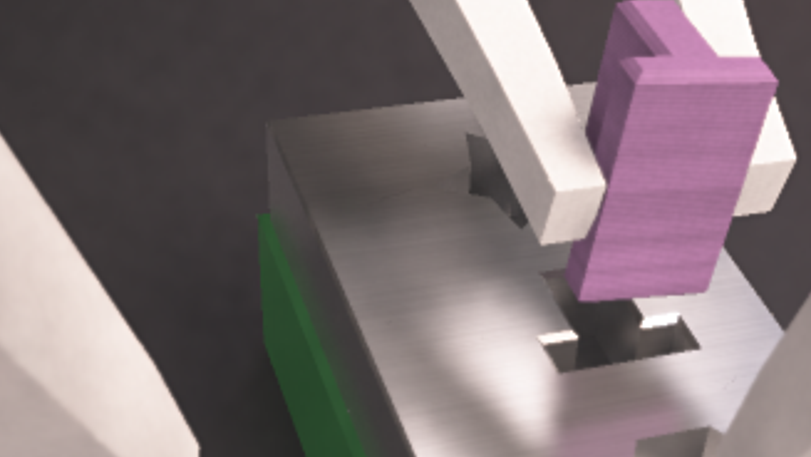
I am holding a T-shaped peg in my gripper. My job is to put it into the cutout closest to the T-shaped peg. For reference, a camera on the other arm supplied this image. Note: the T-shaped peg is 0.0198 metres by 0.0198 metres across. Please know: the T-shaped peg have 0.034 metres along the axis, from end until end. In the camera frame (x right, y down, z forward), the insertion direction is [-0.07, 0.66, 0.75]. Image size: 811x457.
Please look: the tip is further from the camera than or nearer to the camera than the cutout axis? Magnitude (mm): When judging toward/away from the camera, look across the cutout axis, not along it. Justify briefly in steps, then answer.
Tip at x=614, y=260, cutout at x=601, y=312
Gap along the axis ≈ 10.2 mm
Pushed straight in, it lands at x=605, y=317
Its miss has a component of 4.6 px nearer to the camera
Scale that way ≈ 4.19 px/mm
Offset = 4.6 / 4.19 = 1.1 mm
Final answer: nearer, 1.1 mm
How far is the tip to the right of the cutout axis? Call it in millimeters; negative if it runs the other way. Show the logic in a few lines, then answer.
Tip at x=614, y=260, cutout at x=601, y=312
Gap along the axis ≈ 10.2 mm
Pushed straight in, it lands at x=605, y=317
Its miss has a component of 4.7 px to the right
Scale that way ≈ 6.74 px/mm
Offset = 4.7 / 6.74 = 0.7 mm
Final answer: 0.7
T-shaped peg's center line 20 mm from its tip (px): x=649, y=136
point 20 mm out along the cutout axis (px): x=620, y=197
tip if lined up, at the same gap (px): x=610, y=255
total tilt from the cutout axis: 6°
